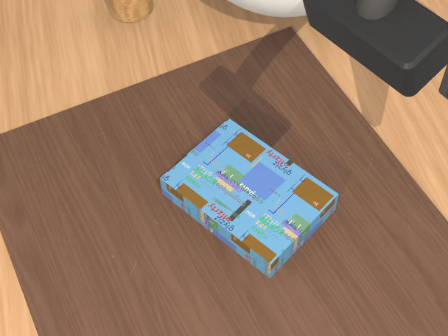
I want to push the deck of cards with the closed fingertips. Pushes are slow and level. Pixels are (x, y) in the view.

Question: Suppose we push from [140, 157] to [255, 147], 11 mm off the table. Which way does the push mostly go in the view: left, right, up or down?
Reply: right

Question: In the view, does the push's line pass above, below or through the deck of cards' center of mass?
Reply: Above it

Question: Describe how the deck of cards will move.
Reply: It slides, and turns clockwise by about 35° (seen from above).
